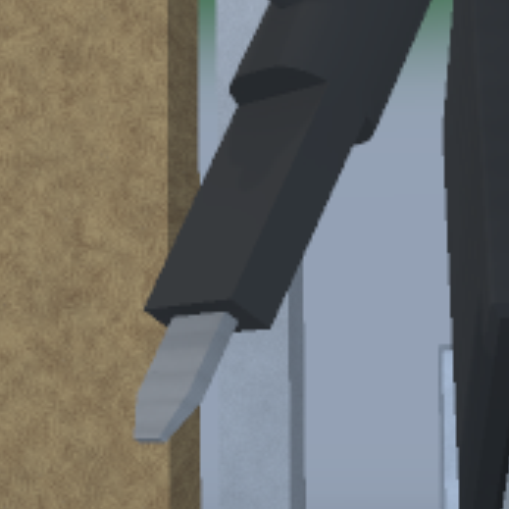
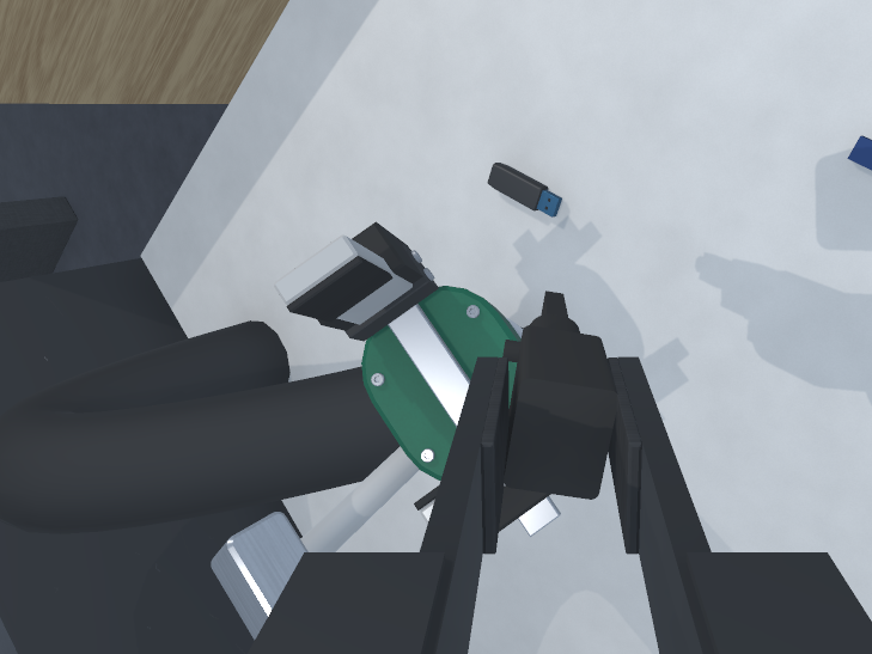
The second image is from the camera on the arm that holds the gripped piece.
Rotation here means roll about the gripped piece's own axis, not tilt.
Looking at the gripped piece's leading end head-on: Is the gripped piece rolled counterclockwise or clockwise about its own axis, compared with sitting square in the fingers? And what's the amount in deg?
10 degrees counterclockwise
